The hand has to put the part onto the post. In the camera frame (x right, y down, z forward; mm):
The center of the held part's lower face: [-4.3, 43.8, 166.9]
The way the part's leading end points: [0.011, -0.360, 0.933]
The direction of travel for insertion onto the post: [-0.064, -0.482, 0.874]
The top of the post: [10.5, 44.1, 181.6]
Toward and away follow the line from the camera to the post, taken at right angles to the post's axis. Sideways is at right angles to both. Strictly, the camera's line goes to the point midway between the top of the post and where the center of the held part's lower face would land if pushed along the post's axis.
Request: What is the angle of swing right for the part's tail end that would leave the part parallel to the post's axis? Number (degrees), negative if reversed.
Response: +4
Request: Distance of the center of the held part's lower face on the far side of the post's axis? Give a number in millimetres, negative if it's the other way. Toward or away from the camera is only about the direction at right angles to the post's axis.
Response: -8.8
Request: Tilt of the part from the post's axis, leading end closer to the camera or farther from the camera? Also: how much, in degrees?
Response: 8 deg farther
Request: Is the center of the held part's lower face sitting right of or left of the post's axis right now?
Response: Left
